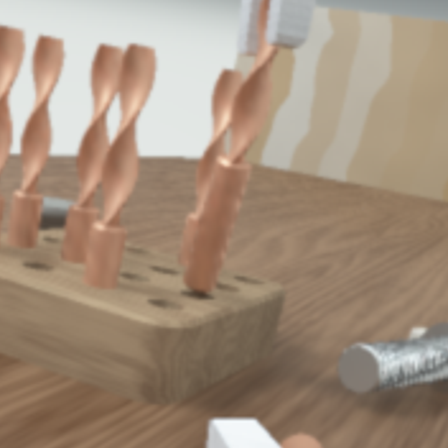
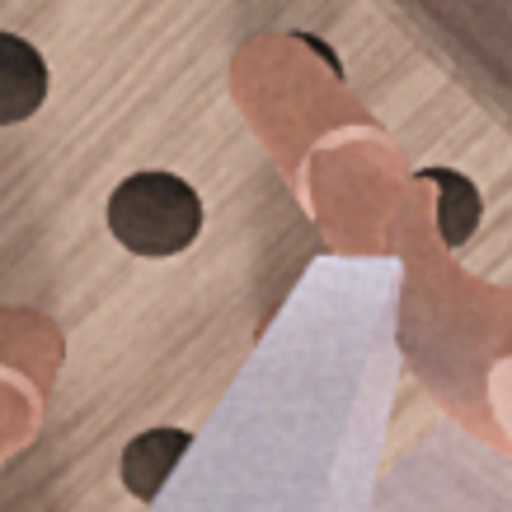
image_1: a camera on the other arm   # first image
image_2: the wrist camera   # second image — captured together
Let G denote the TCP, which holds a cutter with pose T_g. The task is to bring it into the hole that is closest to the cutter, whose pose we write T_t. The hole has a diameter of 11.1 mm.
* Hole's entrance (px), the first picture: (197, 295)
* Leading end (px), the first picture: (198, 286)
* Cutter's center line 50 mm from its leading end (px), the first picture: (243, 132)
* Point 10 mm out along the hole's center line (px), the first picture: (204, 264)
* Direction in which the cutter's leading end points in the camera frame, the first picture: [-0.19, 0.85, 0.49]
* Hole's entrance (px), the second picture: (296, 77)
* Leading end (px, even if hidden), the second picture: (273, 76)
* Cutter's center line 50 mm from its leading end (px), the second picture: (379, 211)
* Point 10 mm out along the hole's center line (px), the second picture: (296, 98)
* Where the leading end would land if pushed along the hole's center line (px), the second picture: (273, 72)
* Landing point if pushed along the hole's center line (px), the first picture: (196, 293)
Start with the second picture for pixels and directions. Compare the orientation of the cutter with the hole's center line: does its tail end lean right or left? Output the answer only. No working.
Right
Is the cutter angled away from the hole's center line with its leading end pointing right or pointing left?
Left
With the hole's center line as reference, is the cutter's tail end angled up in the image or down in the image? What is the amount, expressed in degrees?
Down, 1.0 degrees
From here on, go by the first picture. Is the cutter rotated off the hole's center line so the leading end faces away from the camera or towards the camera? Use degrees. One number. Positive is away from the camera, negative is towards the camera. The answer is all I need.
10.5
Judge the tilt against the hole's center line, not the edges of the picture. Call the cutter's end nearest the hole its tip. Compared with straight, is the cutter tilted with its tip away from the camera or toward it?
It's tilted with its tip away from the camera.
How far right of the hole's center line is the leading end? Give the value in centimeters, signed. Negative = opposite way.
-0.04
